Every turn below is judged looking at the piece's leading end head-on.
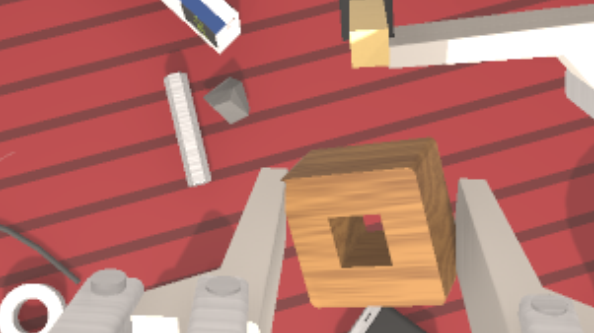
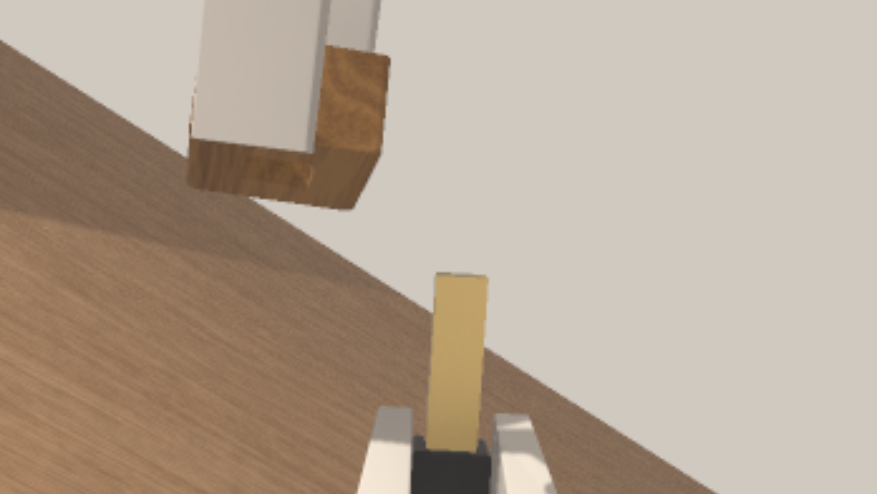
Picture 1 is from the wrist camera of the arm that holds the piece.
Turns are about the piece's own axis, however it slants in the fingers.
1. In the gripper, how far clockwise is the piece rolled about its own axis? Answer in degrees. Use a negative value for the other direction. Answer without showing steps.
18
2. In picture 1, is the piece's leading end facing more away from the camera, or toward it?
away
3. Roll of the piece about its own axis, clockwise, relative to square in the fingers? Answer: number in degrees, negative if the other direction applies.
18
